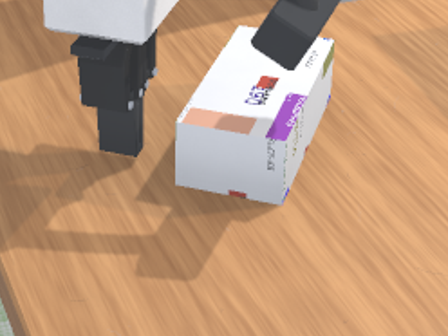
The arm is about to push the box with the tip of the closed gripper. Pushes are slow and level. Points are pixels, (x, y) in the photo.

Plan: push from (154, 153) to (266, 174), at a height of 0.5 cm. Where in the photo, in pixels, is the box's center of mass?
(258, 108)

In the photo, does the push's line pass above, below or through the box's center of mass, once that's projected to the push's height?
Below it

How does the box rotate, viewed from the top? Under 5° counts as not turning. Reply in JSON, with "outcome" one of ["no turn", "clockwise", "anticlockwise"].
{"outcome": "anticlockwise"}
